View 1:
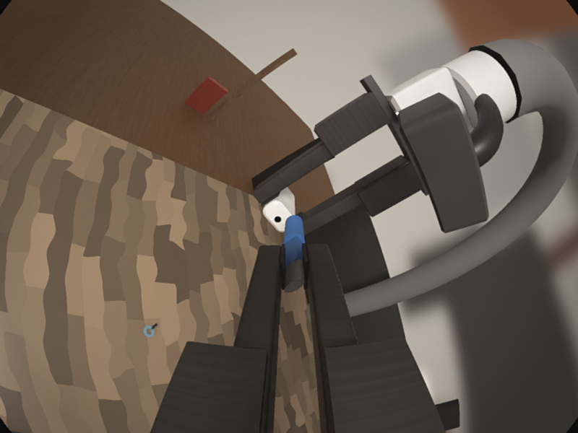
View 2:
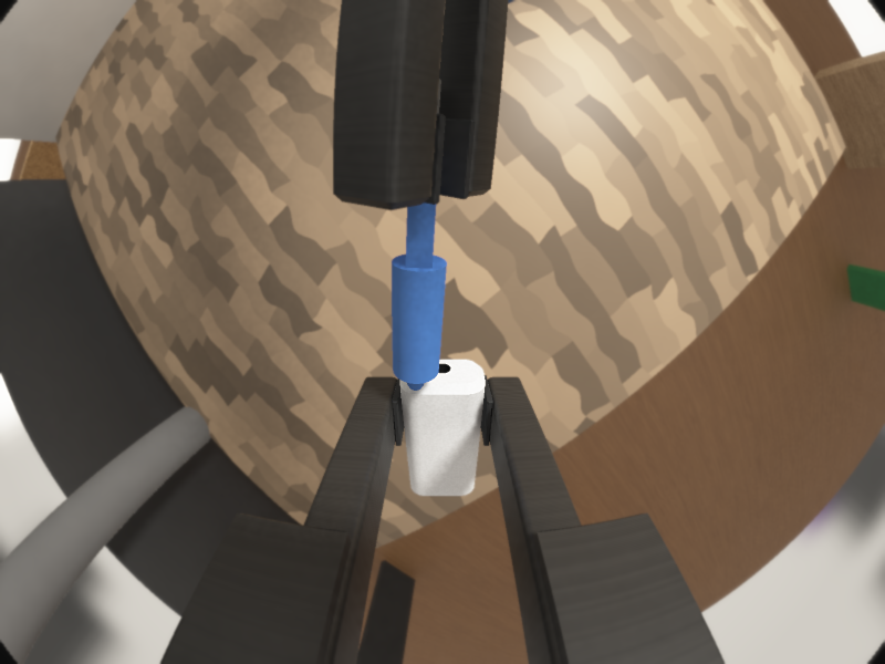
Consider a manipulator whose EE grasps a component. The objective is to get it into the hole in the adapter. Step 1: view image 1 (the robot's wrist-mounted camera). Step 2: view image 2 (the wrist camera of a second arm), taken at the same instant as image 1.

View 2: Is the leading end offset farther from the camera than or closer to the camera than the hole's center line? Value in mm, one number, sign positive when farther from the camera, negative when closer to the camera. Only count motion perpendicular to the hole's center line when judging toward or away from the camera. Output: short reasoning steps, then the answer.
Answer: View 2: leading end at (415, 386), hole at (442, 368)
View 1: leading end at (293, 220), hole at (277, 219)
Let g be the gap along the axis, d the offset away from view 2's camera, and s the offset to the right in view 2
s ≈ -7.5 mm
In view 2 it looks -4.8 mm out along the axis: 0.82 g + 0.58 d + 0.03 s = -4.8
In view 1 it looks 11.2 mm across the axis (right is positive): -0.67 d - 0.74 s = 11.2
Solving: g = 0.4 mm, d = -8.4 mm
Final answer: -8.4
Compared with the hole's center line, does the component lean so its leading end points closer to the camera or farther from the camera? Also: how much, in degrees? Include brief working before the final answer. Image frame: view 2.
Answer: If it were straight, the component would be seen about 52° from end-on
It's seen about 49° from end-on
Its rear end leans 52 - 49 = 3° closer to the camera, so its leading end points farther from the camera
Final answer: 3° farther
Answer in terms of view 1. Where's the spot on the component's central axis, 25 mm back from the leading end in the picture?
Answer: (294, 235)
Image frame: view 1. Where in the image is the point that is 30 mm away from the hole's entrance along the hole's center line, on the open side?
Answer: (274, 241)
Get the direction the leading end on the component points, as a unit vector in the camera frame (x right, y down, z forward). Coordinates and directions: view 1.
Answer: [0.02, -0.35, 0.94]
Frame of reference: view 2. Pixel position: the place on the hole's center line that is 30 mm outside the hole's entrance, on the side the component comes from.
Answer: (442, 268)
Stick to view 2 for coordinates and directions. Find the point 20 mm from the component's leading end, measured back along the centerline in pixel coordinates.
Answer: (417, 320)
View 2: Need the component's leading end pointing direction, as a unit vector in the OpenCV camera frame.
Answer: [-0.07, 0.85, 0.52]
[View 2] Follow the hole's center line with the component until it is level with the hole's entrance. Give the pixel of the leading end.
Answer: (415, 387)
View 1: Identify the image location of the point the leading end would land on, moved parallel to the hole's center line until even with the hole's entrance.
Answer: (293, 220)
